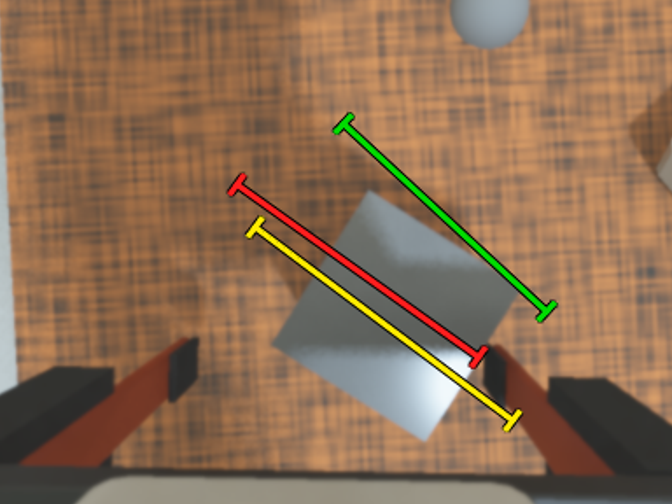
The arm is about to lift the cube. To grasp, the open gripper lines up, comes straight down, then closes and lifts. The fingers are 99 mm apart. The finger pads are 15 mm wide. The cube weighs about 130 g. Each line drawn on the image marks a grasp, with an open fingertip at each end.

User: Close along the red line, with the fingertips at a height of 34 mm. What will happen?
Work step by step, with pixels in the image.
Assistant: Open fingertips: (236, 184) and (478, 357)
Way in: clear.
The fingers overlap it by 19 mm from their tips.
Width at the pads: 52 mm
Once gripped, the pads press on it head-on.
Weight: about 130 g
Center of mass: (391, 297), 2 mm horizontally from the middle of where it's gripped
The pads can hold that.
Answer: It's held firmly, and lifts cleanly.
